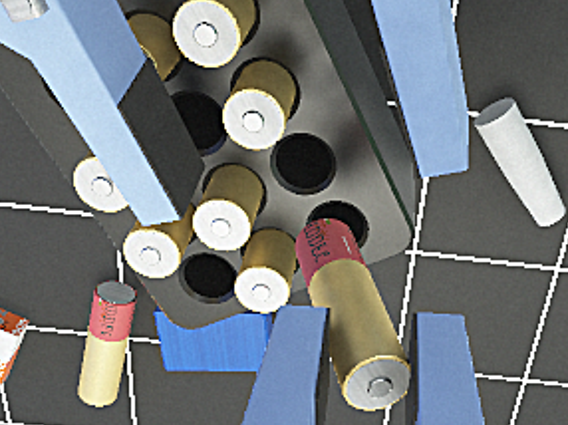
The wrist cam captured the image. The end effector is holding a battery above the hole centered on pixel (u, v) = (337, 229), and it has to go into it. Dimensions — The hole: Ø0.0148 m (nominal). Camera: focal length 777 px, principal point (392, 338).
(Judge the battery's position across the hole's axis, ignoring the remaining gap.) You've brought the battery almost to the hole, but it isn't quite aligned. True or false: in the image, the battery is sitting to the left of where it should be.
True
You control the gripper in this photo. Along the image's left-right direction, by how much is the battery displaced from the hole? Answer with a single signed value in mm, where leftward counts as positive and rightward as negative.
+3 mm
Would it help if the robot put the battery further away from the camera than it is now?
Yes
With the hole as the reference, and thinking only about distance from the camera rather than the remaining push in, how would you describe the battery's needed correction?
Further from the camera
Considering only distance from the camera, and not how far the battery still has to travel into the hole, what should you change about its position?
Move it farther from the camera
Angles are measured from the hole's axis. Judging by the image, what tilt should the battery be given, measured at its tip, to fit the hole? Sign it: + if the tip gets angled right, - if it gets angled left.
17°
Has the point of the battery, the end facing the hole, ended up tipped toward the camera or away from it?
Toward the camera
